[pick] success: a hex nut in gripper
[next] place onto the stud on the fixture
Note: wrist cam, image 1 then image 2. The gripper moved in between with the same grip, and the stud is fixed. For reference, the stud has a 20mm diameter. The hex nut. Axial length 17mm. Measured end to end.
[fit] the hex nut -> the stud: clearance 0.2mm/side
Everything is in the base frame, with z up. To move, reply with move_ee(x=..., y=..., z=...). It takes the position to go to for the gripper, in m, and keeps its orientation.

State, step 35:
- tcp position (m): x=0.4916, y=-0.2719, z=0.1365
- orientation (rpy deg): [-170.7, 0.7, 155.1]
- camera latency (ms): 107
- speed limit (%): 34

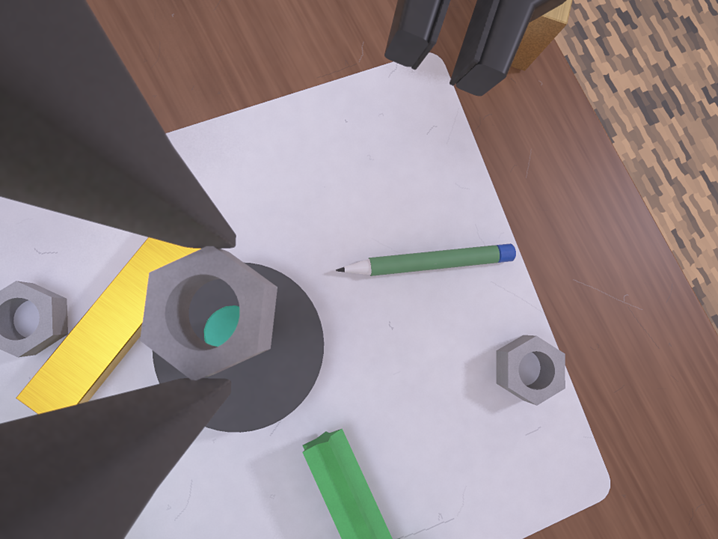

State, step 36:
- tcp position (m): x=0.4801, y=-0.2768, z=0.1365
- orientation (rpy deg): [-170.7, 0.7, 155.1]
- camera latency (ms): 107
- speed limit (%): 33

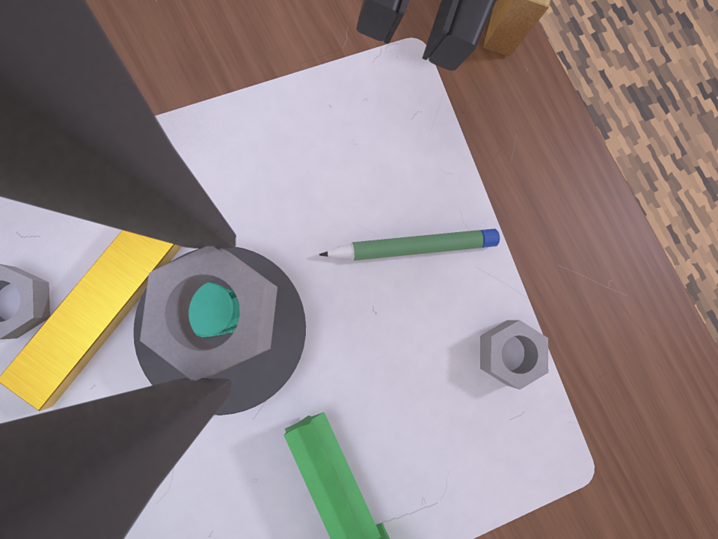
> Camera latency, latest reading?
107 ms

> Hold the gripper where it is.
move_ee(x=0.4801, y=-0.2768, z=0.1365)

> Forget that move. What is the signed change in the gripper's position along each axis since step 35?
x=-0.0115, y=-0.0049, z=0.0000
